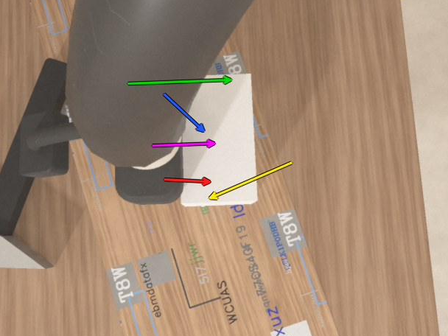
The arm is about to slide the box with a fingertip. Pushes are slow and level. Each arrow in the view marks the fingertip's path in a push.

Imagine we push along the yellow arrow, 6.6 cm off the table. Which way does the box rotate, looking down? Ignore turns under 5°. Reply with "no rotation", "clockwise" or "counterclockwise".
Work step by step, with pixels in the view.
The push goes from (291, 162) to (210, 197).
In the view, it goes mostly left.
The center of mass is at (216, 143). Projected to the push's height, it's at (216, 138).
The push's line passes below the center of mass.
Pushing left, below the center of mass, turns it clockwise.
Answer: clockwise
